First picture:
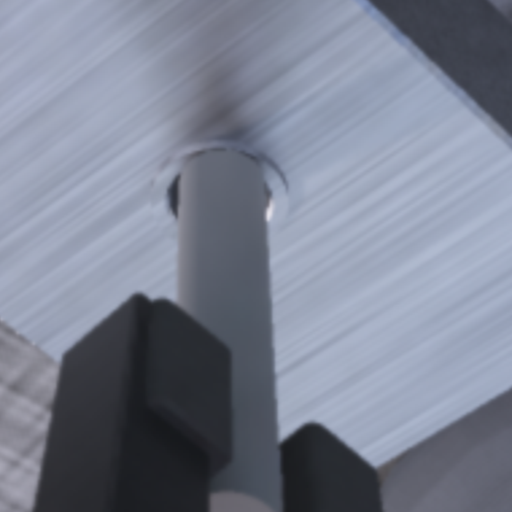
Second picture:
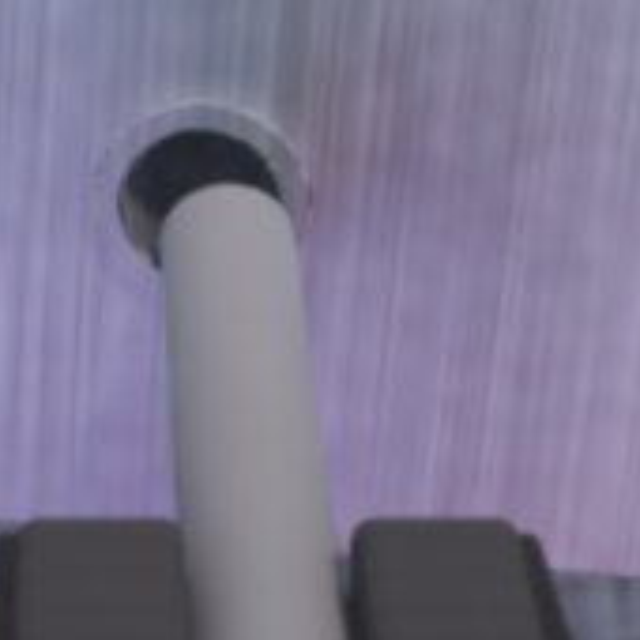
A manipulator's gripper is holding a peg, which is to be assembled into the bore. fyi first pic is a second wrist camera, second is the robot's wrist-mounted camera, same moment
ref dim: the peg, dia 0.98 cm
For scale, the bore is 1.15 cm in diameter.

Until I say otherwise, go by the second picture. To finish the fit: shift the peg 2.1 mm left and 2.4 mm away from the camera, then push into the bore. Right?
No. That move goes the wrong way. Tilt the peg's back end 5.0 deg left and 6.5 deg towards the camera, pivoting on its tip. Move the peg 2.1 mm left and 2.4 mm towards the camera. Then push it straight in.
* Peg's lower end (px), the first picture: (222, 186)
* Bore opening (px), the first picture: (219, 202)
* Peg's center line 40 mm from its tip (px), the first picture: (225, 423)
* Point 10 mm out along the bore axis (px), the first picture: (217, 263)
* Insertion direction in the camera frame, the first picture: [0.03, -0.50, 0.86]
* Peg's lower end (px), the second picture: (226, 241)
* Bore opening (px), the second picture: (201, 205)
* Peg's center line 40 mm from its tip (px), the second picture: (263, 606)
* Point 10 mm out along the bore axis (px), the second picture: (196, 266)
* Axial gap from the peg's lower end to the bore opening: 0.8 mm
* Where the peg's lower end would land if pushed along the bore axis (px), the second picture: (227, 236)
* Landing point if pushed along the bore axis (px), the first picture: (222, 181)
